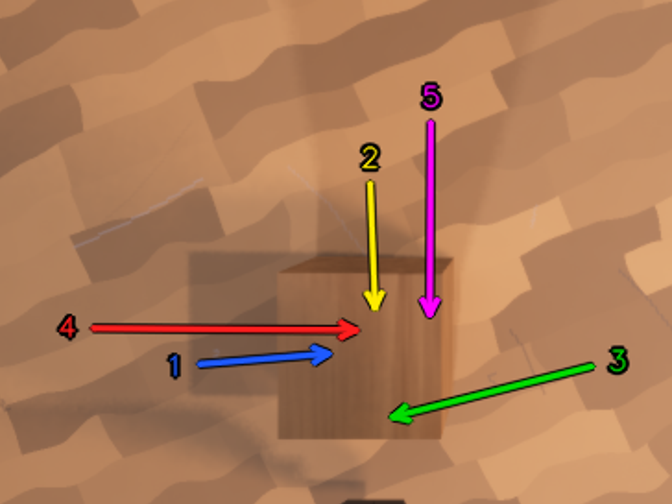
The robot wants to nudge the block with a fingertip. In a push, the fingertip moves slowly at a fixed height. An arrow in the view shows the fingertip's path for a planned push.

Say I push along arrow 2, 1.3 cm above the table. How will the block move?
It slides along with almost no turn.
